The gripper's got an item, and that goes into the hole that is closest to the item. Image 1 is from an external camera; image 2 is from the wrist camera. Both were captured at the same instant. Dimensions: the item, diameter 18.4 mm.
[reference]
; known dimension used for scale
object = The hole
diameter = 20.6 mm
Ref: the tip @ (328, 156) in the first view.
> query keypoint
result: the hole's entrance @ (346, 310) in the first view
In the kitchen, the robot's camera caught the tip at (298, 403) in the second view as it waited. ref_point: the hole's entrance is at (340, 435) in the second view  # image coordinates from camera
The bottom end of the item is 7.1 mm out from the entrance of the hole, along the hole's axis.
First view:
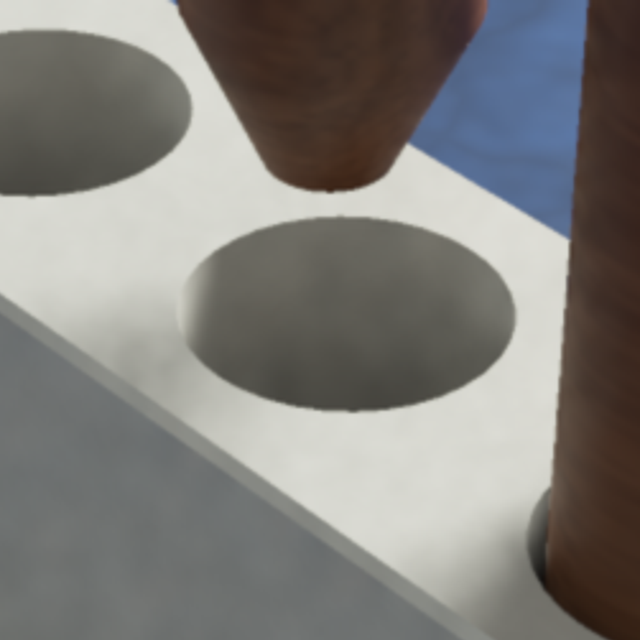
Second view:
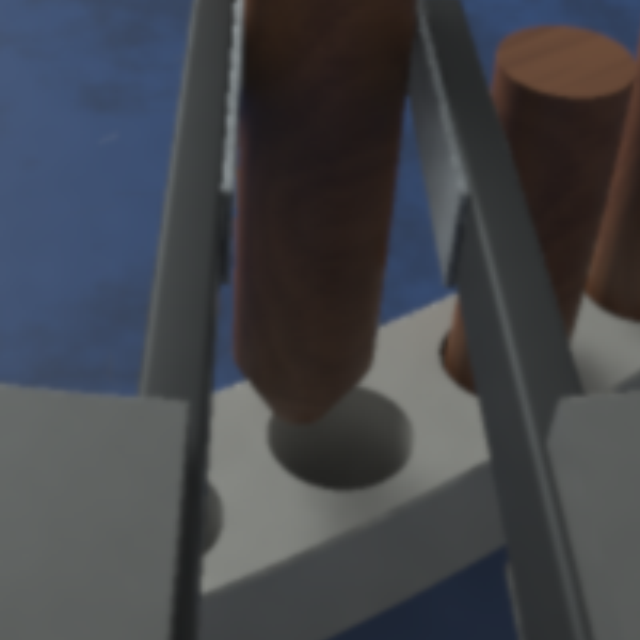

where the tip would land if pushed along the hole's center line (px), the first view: (325, 253)
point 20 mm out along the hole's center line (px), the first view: (354, 23)
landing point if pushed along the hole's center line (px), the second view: (295, 434)
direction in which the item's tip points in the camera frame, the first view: [0.01, 0.77, 0.64]
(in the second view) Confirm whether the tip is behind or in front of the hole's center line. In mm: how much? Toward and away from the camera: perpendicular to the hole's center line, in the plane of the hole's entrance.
in front, 0.7 mm
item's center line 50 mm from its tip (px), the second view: (322, 107)
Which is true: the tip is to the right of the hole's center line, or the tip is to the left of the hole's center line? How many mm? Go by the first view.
left, 1.4 mm
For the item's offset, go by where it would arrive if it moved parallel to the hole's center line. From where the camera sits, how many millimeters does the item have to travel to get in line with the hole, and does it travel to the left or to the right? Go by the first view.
1.4 mm, to the right
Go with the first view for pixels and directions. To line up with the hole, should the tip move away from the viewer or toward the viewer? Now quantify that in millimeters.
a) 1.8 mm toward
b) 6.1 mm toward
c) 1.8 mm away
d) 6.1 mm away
b
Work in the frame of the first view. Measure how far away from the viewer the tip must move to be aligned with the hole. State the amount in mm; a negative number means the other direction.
-6.1
